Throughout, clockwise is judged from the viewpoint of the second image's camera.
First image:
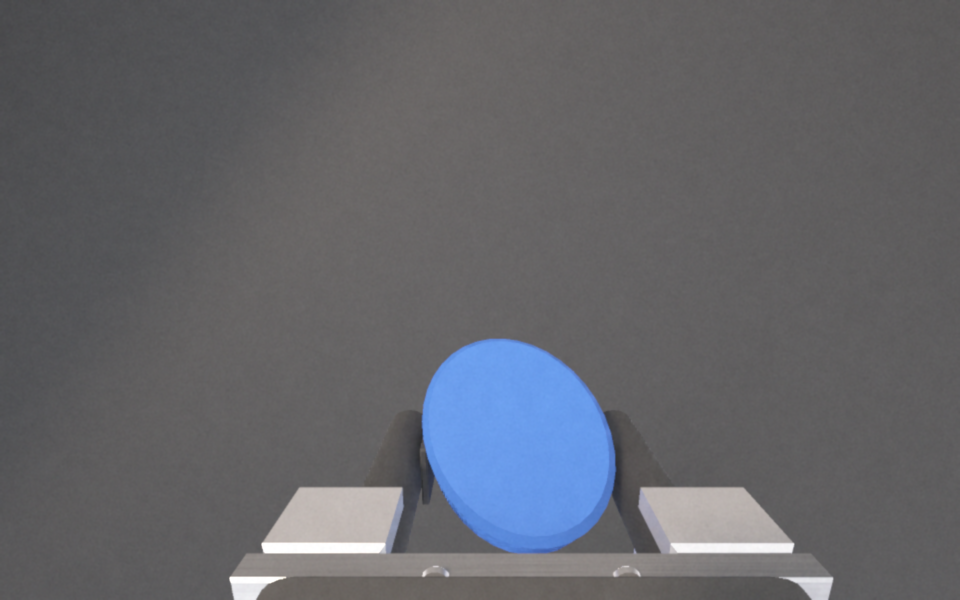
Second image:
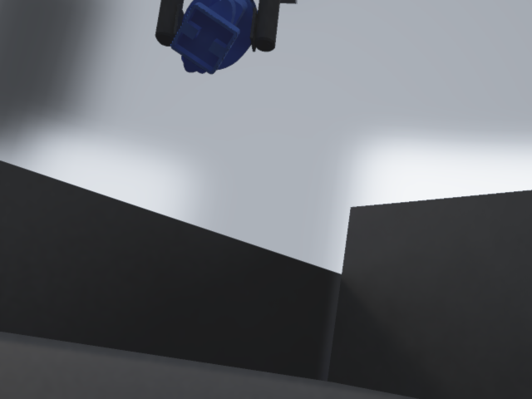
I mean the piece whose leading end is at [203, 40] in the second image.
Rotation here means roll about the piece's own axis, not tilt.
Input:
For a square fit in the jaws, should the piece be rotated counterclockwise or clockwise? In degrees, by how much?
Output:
31° counterclockwise
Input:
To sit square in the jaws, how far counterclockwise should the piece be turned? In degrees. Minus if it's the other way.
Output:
31
